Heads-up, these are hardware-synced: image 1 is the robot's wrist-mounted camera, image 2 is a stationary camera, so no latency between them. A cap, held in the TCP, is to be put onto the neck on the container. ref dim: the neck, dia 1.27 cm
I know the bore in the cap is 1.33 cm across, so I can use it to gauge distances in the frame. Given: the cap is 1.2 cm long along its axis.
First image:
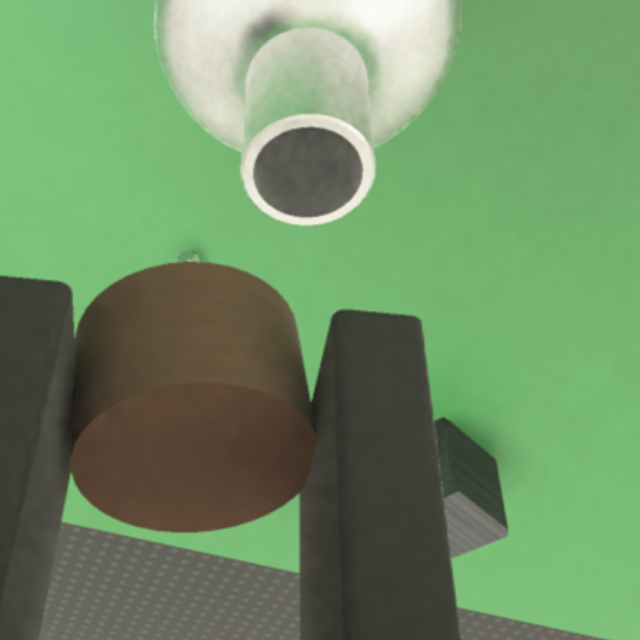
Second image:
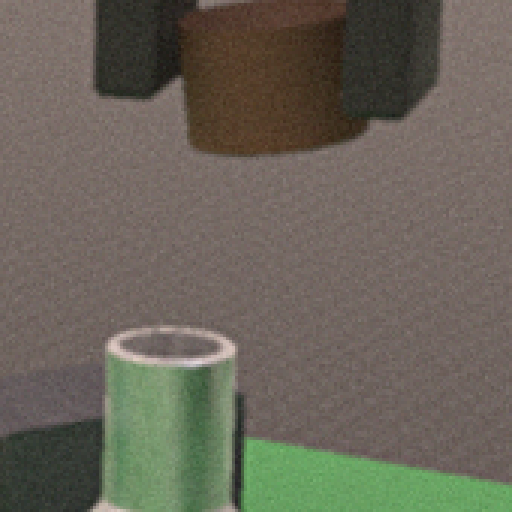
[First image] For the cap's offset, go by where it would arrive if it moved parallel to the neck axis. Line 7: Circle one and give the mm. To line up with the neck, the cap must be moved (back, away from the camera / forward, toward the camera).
Forward, toward the camera, 1.2 mm
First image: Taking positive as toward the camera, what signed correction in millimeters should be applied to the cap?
+1.2 mm
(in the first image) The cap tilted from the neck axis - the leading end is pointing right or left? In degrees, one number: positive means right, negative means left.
-7
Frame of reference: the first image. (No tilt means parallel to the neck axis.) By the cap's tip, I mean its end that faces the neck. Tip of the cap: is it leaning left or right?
Left.
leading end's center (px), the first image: (187, 343)
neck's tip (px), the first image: (307, 174)
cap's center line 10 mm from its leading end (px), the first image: (194, 440)
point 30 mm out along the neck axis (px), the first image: (311, 418)
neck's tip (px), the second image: (171, 345)
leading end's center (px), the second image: (279, 136)
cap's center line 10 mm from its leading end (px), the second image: (270, 36)
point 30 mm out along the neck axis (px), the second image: (180, 49)
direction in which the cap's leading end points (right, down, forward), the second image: [0.10, 0.97, 0.23]
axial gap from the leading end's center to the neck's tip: 21.8 mm
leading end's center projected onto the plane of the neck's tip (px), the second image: (271, 350)
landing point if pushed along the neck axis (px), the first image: (204, 179)
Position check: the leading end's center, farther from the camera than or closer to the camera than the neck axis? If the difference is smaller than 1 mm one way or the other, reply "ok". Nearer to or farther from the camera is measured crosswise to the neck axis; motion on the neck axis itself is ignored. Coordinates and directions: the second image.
ok
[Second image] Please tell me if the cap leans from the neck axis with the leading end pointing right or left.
right
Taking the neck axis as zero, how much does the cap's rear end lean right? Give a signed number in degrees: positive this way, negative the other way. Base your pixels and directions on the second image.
-7
